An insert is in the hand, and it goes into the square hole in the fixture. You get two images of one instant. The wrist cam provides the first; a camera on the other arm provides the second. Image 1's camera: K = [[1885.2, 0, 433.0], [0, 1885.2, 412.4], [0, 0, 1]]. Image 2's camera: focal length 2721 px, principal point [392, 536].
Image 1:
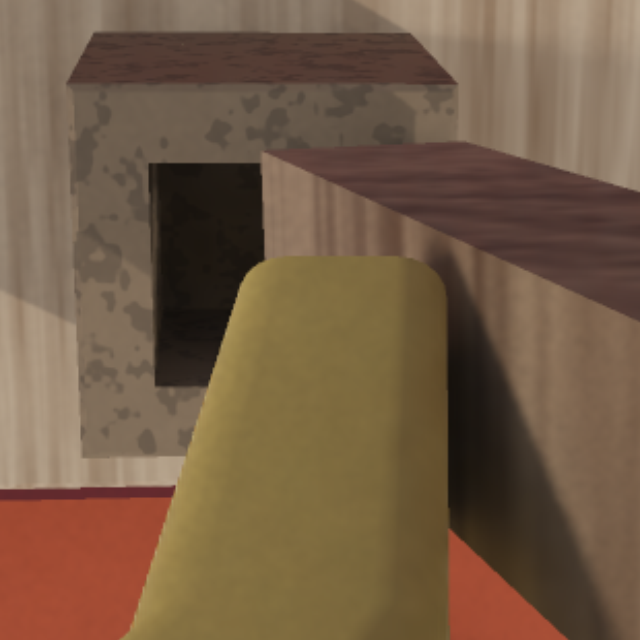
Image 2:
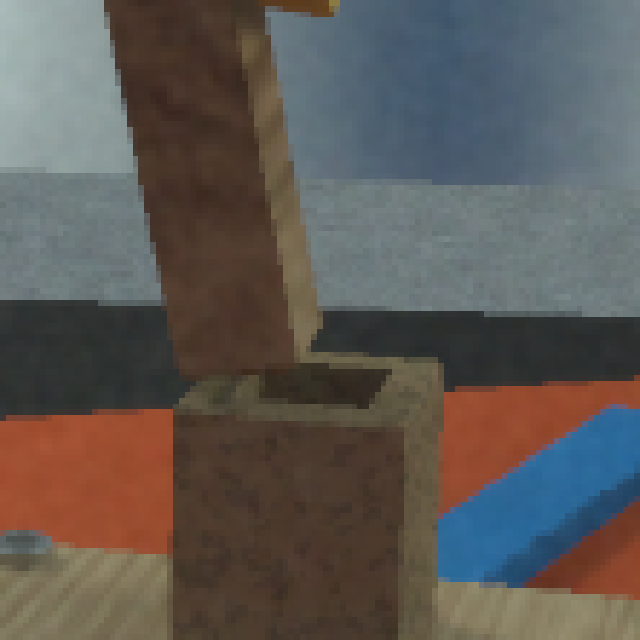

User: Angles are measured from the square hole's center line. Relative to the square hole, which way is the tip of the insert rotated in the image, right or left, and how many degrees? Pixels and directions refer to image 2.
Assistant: Right, 11 degrees
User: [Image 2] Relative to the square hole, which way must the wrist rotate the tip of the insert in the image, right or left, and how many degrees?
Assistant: Left, 11 degrees
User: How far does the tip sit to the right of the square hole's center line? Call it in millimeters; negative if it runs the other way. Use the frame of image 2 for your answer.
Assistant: -5.6
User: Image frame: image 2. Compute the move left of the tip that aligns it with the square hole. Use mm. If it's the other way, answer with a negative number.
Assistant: -5.6
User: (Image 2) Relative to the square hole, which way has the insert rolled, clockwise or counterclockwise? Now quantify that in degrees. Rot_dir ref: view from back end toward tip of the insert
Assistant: 1° counterclockwise
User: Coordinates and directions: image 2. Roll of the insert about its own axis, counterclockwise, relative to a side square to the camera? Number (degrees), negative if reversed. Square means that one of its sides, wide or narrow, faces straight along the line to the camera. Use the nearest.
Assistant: -15
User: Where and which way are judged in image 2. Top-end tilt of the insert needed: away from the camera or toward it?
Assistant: The top end needs tilting 2° away from the camera.
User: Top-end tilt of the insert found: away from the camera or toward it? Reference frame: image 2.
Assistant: The top end is tilted 2° toward the camera.
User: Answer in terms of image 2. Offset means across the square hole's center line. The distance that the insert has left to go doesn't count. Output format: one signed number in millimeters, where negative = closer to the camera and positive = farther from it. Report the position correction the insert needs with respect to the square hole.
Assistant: 1.0
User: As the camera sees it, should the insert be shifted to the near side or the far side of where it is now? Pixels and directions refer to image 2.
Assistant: the far side
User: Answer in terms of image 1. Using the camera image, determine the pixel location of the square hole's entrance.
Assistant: [266, 276]
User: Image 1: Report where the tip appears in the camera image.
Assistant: [363, 247]
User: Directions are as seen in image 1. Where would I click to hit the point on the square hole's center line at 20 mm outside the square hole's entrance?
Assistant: [278, 374]
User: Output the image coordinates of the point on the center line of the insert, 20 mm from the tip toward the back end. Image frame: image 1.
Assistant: [474, 309]
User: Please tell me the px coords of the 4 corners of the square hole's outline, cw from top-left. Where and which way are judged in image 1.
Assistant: [148, 163], [381, 162], [379, 383], [154, 387]
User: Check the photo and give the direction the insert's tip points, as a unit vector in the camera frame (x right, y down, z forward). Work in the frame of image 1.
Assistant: [-0.29, -0.22, 0.93]
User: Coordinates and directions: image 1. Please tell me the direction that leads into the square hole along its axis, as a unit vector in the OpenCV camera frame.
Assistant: [-0.11, -0.30, 0.95]
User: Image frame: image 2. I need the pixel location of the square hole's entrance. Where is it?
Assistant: [312, 383]
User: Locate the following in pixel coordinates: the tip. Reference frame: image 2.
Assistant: [253, 357]
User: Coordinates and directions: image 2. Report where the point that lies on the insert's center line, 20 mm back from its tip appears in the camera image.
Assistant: [213, 150]
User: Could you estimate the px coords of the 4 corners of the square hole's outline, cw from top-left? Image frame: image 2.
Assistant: [261, 359], [393, 369], [367, 408], [229, 397]
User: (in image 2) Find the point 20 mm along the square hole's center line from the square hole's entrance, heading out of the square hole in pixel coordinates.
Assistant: [316, 175]
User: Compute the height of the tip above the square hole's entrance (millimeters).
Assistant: 2.8
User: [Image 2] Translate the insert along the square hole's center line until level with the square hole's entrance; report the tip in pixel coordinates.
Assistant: [252, 385]
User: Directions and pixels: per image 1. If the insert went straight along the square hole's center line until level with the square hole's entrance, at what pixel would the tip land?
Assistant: [359, 237]
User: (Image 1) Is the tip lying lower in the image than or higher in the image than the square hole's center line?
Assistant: Higher
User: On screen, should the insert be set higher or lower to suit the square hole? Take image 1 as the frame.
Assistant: lower
